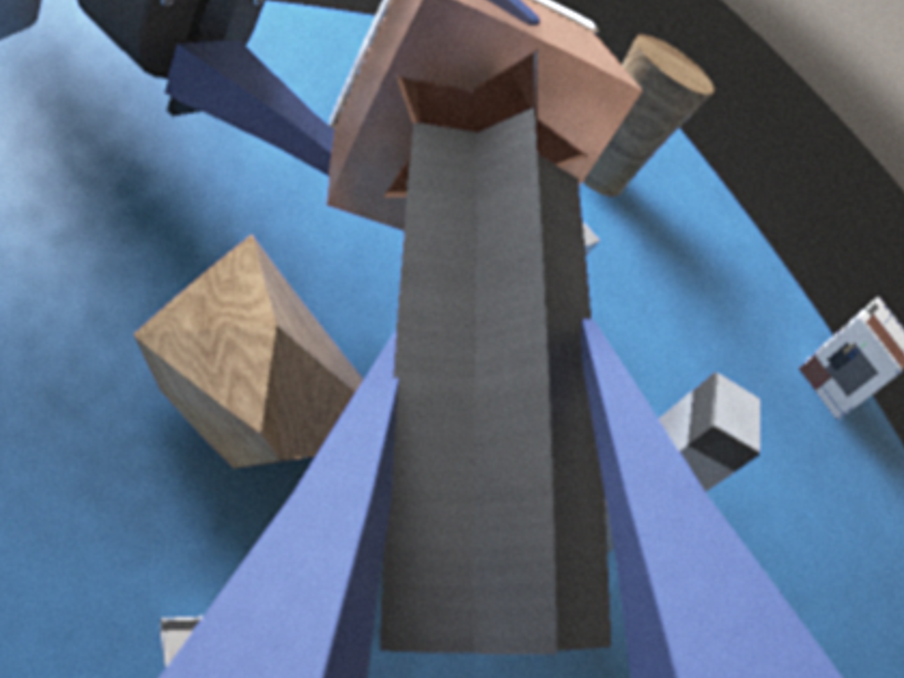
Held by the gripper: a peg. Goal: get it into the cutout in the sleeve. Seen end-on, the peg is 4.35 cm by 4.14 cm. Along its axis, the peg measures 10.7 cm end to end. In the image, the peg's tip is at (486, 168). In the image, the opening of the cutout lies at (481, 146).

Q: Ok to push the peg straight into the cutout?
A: No. Swing the peg's rear end 12° to the right and 18° nearer to the camera, pivoting on its tip. Twist it 3° clockwise, as seen from its rear end. Then guide it straight in.
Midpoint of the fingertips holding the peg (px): (497, 333)
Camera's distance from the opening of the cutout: 17.1 cm
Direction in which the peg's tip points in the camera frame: [0.00, -0.85, 0.53]
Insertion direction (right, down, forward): [-0.14, -0.61, 0.78]
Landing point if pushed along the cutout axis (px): (480, 145)
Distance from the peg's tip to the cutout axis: 0.3 mm
